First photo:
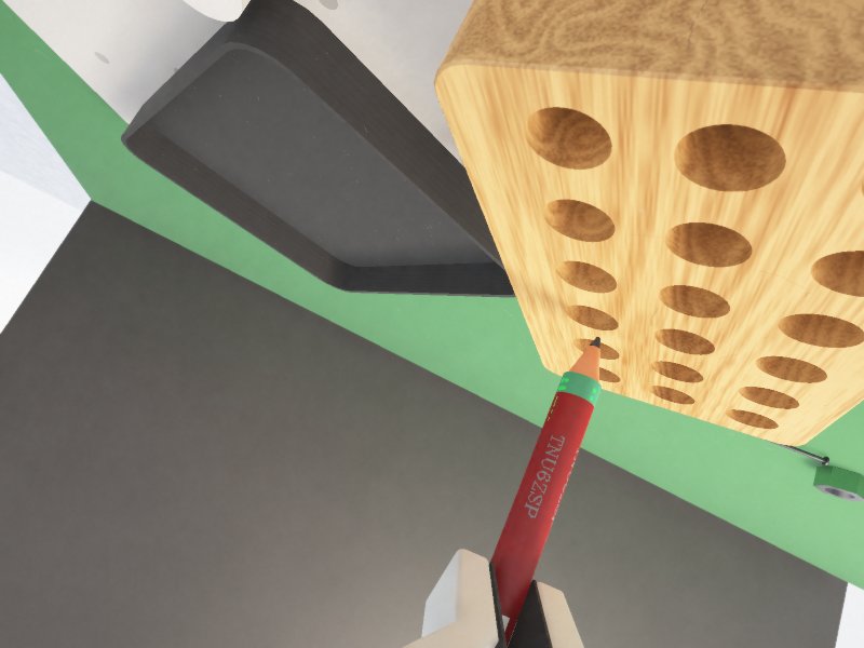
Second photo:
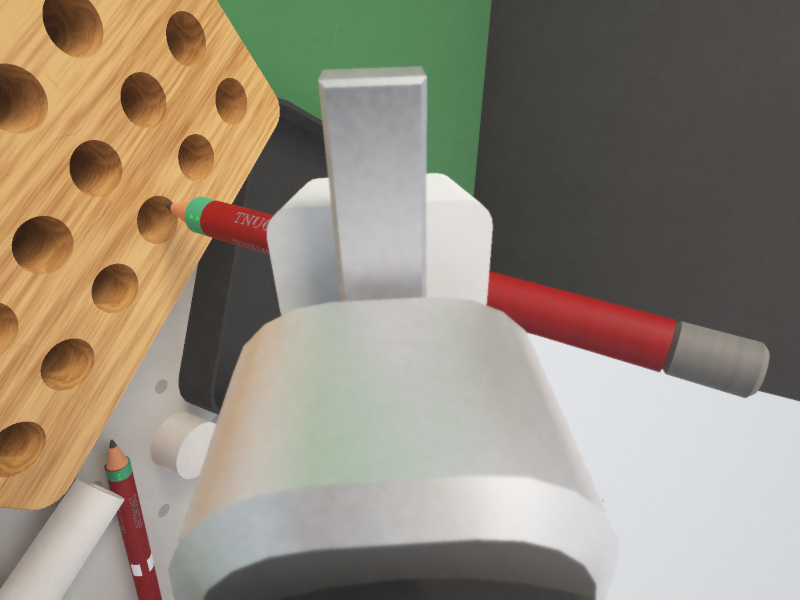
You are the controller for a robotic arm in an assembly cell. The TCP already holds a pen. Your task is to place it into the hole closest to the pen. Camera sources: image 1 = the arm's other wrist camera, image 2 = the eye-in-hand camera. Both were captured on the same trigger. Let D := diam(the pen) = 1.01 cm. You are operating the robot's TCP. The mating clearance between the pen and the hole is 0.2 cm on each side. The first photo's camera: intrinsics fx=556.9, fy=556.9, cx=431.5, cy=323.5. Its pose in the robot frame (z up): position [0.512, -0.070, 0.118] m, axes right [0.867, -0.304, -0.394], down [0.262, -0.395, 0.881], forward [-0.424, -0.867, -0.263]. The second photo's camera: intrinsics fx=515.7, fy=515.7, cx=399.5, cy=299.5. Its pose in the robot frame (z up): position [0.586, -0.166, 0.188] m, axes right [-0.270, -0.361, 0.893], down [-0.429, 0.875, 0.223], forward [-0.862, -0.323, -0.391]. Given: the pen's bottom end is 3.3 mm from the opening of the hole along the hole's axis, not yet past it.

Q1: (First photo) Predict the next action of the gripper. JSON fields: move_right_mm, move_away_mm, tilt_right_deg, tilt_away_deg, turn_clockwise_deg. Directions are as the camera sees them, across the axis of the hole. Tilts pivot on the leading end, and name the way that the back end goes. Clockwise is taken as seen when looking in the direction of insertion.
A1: {"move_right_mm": -3.3, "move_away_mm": -3.3, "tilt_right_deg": 1, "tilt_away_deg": 3, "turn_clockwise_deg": 0}
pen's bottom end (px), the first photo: (598,337)
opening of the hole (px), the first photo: (591,318)
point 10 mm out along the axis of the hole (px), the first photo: (579,352)
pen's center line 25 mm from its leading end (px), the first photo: (566,423)
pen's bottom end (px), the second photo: (167,205)
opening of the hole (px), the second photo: (158,220)
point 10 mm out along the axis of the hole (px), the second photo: (183,225)
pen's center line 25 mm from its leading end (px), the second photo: (232,224)
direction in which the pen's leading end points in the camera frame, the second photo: [-0.88, -0.27, 0.40]
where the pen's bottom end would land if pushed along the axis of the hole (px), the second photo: (158,203)
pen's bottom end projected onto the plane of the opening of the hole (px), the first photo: (602,326)
